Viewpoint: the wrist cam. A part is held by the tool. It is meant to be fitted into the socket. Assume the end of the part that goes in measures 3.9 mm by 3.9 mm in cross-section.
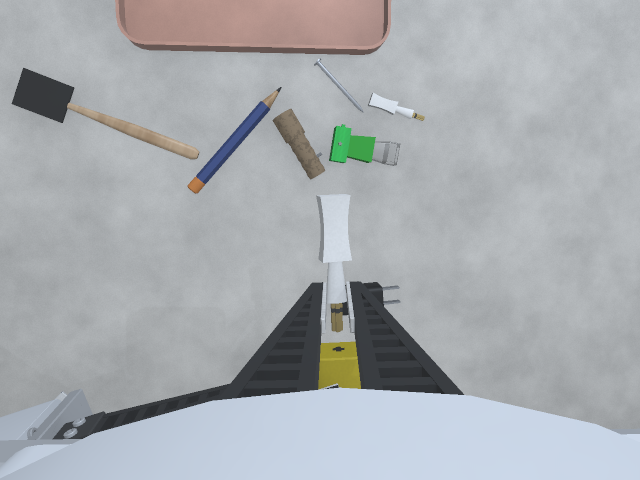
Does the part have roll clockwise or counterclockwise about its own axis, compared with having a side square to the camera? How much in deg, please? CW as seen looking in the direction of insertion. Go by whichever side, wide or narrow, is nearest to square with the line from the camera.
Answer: Unclear from this view: probably between 19 degrees clockwise and 24 degrees counterclockwise. A closer look or another angle would help.
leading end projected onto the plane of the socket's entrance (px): x=337, y=341
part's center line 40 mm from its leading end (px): x=333, y=221
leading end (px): x=337, y=330

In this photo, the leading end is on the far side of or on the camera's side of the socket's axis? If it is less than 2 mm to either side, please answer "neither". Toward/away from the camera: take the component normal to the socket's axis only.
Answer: far side

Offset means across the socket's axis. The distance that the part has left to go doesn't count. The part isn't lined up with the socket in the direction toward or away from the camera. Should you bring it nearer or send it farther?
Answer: Nearer
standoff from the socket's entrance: 4.1 mm

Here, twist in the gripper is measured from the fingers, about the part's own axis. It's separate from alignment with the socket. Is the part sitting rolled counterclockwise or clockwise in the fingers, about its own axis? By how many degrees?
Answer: Hard to tell from this view: somewhere between 2 degrees clockwise and 42 degrees counterclockwise. I'd look again from closer, or from another side.
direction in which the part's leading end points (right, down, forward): [0.04, 0.98, 0.17]

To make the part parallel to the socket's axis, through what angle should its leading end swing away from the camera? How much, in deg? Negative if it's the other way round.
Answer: 0

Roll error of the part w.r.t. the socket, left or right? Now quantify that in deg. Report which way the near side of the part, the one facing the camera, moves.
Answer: Unclear from this view: somewhere between 5 degrees left and 39 degrees right. I'd look again from closer, or from another side.
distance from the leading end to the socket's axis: 7.3 mm
